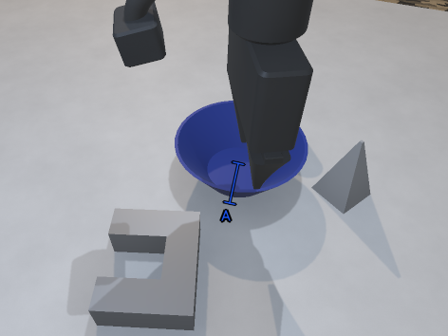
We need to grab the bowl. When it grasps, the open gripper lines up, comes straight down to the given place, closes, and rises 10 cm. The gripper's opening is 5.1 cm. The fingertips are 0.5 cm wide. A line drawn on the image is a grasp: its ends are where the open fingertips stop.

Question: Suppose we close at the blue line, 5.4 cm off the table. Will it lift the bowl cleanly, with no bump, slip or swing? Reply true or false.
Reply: false
